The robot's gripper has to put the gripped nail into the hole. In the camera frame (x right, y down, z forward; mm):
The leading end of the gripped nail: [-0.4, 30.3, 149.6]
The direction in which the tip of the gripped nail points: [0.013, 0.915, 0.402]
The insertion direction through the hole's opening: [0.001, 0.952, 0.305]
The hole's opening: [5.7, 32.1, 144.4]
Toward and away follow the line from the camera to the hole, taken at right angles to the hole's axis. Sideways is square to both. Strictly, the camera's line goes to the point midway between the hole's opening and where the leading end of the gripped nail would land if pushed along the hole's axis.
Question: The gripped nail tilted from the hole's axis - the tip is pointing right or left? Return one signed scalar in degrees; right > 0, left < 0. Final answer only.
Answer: 1

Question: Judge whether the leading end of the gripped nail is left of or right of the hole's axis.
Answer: Left

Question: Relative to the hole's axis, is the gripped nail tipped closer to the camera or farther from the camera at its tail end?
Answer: Closer

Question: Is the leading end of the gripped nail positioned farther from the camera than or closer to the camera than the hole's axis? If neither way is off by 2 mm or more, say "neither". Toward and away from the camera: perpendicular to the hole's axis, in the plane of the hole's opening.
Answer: Farther
